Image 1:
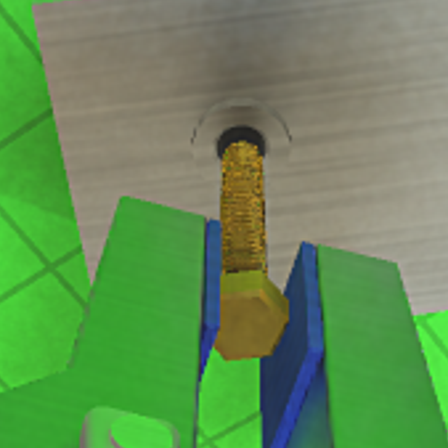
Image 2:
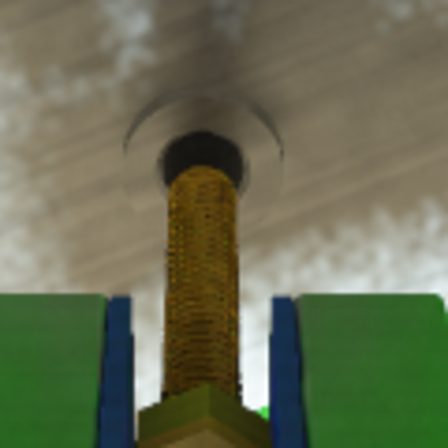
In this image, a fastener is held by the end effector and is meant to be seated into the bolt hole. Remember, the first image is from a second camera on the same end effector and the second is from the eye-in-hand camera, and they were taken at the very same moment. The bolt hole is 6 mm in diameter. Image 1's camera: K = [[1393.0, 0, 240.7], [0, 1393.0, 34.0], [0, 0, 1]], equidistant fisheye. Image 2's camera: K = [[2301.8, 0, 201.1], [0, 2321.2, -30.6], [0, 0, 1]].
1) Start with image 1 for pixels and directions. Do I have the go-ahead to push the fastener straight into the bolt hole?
Yes. It's lined up and straight, so push it straight in.
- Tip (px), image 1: x=242, y=159
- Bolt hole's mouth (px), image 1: x=241, y=150
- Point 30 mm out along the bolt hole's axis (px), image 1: x=241, y=279
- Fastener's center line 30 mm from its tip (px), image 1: x=243, y=294
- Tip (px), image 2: x=202, y=196
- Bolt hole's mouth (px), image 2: x=202, y=172
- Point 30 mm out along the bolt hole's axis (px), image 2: x=203, y=395
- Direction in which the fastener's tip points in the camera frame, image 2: [0.00, -0.37, 0.93]
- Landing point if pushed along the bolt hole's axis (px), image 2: x=202, y=176
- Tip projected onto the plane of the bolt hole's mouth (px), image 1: x=242, y=147
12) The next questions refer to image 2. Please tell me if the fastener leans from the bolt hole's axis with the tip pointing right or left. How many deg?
Right, 0.2 degrees
